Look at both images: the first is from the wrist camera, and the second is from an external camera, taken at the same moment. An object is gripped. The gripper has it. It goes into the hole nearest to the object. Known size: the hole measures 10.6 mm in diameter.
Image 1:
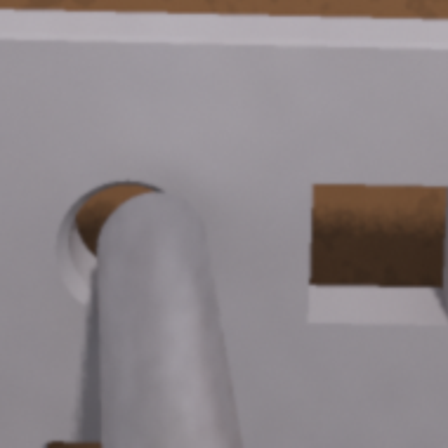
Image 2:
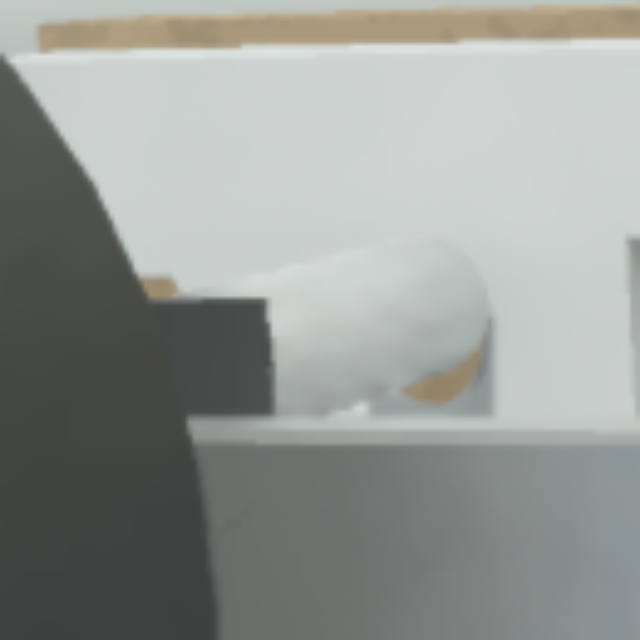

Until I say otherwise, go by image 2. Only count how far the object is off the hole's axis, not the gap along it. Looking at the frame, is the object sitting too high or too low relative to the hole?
Too high

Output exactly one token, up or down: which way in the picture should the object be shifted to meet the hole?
down

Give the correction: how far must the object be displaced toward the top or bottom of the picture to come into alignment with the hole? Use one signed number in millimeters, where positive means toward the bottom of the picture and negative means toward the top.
+1.6 mm

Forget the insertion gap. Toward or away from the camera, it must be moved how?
Away from the camera

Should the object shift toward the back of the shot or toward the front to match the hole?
Toward the back

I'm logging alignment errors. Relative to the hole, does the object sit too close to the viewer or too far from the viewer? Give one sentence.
It sits too close to the viewer.

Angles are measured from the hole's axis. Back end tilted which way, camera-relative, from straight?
Toward the camera.

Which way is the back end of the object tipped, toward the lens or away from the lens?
Toward the lens

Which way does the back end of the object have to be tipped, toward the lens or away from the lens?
Away from the lens
